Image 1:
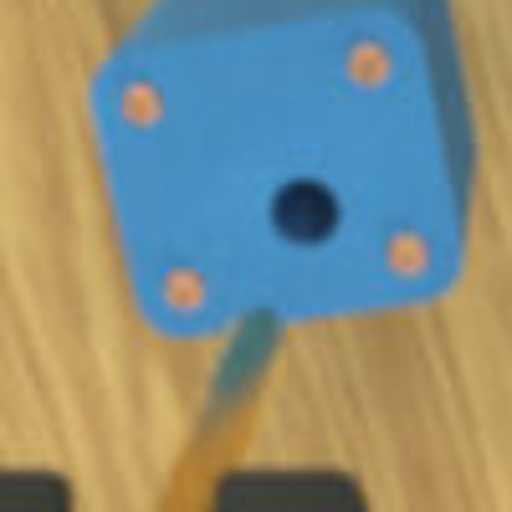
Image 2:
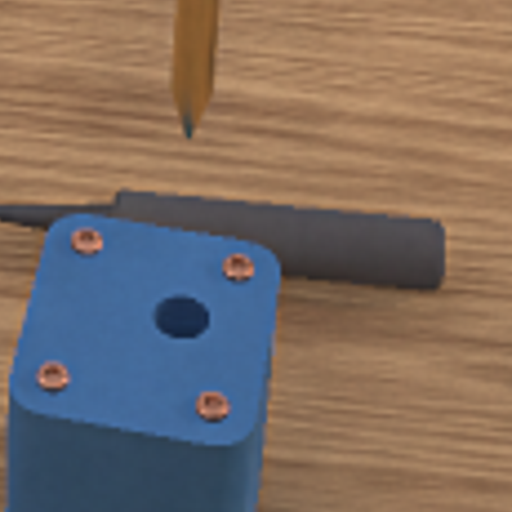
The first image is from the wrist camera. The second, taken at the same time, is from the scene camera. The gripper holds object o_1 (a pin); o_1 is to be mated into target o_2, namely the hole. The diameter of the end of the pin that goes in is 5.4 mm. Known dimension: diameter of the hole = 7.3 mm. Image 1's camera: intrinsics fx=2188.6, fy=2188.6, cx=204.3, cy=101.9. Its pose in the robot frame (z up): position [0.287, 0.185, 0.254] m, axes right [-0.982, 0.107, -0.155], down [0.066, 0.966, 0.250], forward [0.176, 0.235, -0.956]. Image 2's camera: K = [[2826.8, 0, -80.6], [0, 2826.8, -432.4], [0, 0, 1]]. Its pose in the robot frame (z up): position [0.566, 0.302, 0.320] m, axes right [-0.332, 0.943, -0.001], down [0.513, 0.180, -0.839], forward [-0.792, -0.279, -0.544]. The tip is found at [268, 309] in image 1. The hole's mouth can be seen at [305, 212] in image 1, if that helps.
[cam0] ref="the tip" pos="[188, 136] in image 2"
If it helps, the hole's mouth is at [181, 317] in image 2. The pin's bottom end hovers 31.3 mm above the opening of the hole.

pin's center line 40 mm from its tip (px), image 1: [196, 501]
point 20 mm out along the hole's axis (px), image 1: [281, 276]
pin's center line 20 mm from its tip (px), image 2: [197, 14]
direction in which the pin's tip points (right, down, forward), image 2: [0.00, 0.84, 0.54]
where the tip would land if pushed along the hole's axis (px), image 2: [176, 314]
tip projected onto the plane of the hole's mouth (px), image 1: [307, 205]
